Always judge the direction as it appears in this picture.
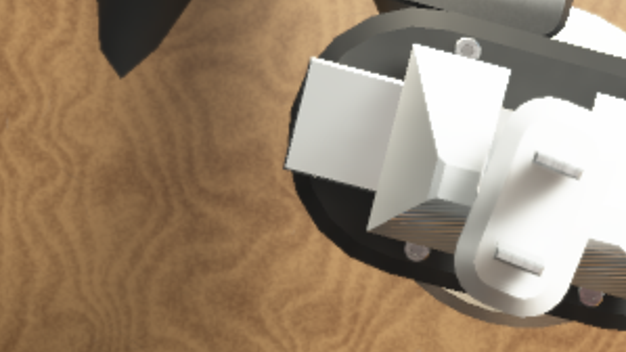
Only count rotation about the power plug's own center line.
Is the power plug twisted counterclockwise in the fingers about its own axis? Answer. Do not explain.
No
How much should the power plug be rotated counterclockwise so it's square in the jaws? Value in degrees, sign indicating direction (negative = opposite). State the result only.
7
